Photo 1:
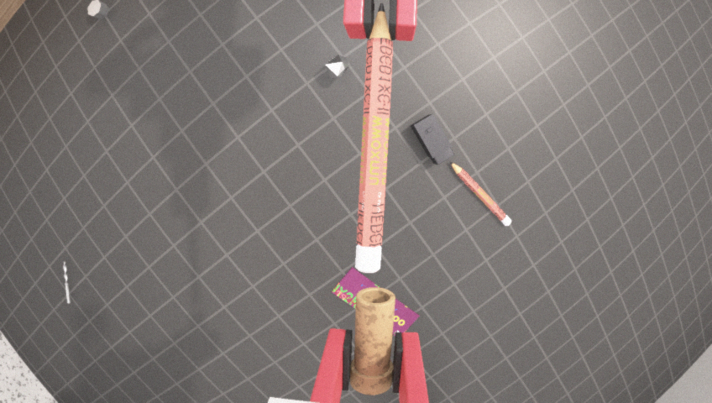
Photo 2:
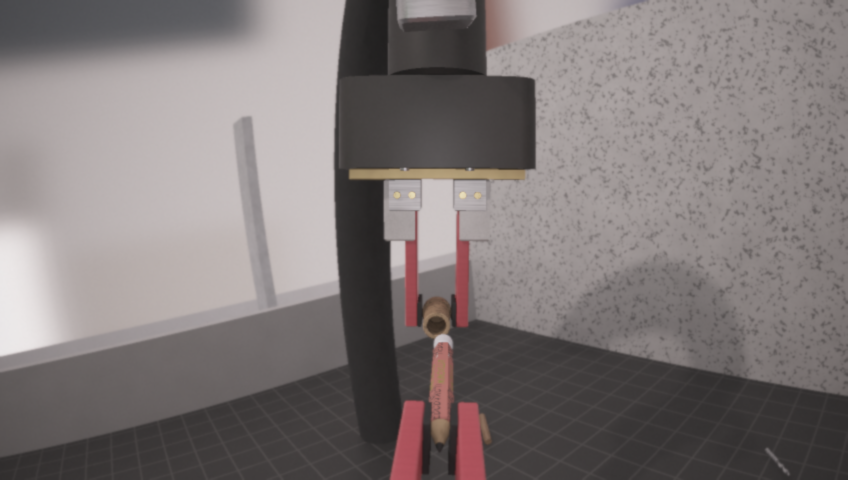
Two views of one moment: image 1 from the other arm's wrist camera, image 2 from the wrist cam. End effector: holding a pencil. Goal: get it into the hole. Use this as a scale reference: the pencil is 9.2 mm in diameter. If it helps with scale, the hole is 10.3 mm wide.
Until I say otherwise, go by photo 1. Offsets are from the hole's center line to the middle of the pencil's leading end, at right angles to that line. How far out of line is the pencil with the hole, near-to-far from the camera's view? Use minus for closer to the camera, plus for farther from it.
+6.9 mm
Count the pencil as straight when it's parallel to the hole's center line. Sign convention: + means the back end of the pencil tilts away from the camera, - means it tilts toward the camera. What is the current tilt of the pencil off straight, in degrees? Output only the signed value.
+6
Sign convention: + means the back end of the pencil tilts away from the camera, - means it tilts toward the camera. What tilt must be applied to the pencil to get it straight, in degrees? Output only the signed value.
-6
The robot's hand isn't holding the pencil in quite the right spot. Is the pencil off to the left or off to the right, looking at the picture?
It's off to the left.
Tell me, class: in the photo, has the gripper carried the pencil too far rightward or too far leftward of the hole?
It has carried it too far leftward.
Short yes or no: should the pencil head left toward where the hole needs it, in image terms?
No
